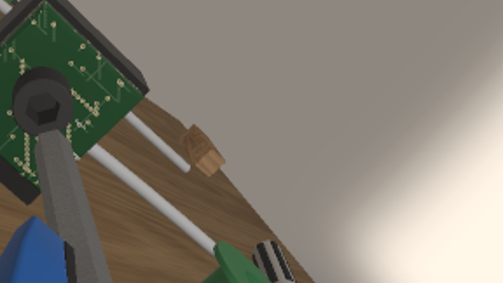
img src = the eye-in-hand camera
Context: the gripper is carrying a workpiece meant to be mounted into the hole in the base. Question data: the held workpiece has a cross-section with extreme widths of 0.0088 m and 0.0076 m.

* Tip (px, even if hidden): [51, 145]
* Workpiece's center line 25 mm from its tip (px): [61, 187]
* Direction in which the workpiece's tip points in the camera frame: [-0.10, -0.22, 0.97]
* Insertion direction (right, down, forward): [-0.05, -0.24, 0.97]
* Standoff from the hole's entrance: 12.3 mm
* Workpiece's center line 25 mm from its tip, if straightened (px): [54, 189]
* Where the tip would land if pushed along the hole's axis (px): [50, 127]
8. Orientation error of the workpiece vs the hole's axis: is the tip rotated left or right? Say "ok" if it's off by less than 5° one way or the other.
ok
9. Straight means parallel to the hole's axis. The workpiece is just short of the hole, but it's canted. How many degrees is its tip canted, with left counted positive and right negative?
+3.2°
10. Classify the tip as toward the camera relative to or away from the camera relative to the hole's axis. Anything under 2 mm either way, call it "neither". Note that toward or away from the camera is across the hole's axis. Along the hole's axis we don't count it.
Away
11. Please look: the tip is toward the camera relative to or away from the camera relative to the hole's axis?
Away
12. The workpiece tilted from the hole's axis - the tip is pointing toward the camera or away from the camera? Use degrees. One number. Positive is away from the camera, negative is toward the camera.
0.8
